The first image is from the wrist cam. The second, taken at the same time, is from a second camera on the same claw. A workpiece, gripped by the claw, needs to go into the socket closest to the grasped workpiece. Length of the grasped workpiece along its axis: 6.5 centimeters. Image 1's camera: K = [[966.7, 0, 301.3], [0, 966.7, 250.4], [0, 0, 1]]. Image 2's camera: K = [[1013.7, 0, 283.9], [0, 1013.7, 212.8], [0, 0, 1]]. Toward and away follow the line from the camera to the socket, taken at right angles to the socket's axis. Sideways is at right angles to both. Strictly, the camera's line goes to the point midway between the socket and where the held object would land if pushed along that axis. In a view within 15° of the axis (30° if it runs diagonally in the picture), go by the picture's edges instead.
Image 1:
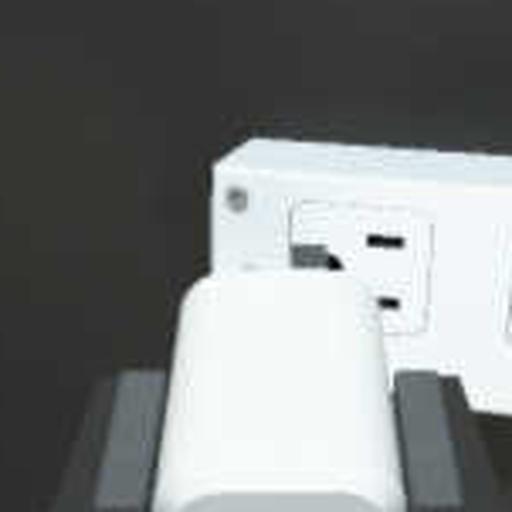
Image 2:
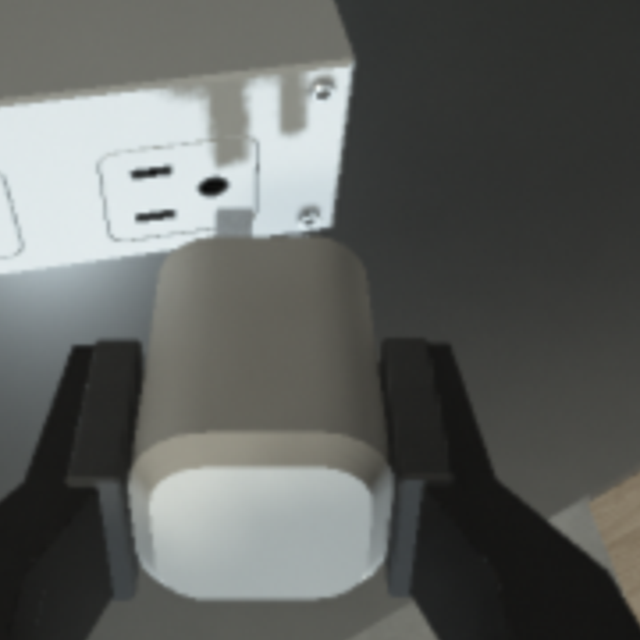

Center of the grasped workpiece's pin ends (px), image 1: (281, 274)
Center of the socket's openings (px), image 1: (357, 270)
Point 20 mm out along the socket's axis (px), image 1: (343, 302)
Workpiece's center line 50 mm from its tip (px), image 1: (280, 474)
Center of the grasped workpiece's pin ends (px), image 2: (263, 240)
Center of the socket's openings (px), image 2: (181, 191)
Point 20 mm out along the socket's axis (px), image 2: (198, 280)
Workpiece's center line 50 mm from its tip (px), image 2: (262, 449)
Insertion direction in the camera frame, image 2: [-0.21, -0.78, 0.59]
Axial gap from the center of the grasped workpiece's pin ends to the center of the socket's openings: 12.4 mm
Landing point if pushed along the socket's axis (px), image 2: (250, 187)
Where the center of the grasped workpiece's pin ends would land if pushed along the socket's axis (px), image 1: (294, 256)
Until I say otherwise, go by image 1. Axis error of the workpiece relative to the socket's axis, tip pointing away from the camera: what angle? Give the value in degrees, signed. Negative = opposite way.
-12
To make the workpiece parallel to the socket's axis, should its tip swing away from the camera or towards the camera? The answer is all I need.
Away
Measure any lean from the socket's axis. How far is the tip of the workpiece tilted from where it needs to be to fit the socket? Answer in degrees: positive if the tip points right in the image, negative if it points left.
-18°
